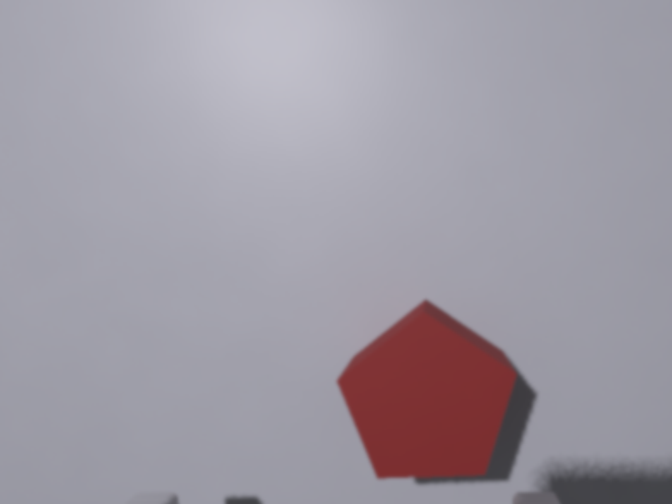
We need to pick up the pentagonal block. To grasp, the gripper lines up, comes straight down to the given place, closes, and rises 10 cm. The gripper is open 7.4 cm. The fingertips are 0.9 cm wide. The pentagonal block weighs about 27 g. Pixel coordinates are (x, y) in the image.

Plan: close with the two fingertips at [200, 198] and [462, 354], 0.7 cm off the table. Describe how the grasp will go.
A finger hits the pentagonal block on the way in.
